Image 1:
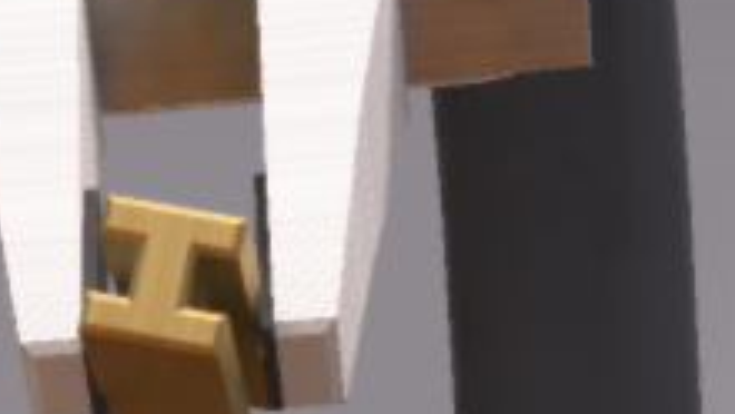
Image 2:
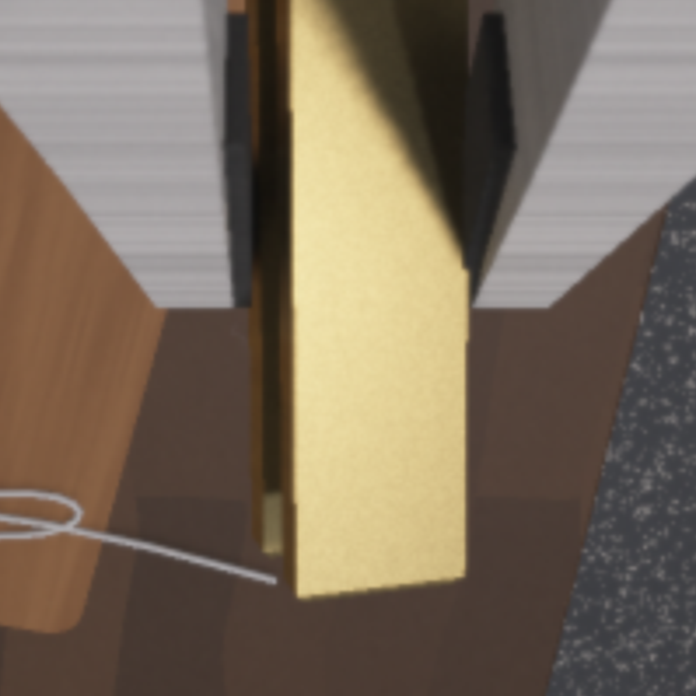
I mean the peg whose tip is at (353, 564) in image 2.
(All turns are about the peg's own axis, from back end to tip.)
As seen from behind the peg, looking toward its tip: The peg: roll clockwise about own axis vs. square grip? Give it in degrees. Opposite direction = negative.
-16
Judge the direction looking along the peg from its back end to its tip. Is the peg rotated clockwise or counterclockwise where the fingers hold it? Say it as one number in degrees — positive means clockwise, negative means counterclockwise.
-16
